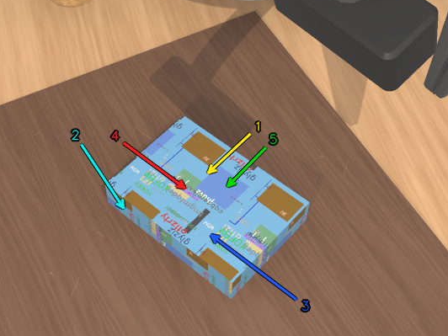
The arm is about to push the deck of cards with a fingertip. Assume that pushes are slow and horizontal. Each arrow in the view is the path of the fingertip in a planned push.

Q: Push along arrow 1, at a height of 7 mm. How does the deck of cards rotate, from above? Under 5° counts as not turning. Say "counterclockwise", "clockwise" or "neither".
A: counterclockwise
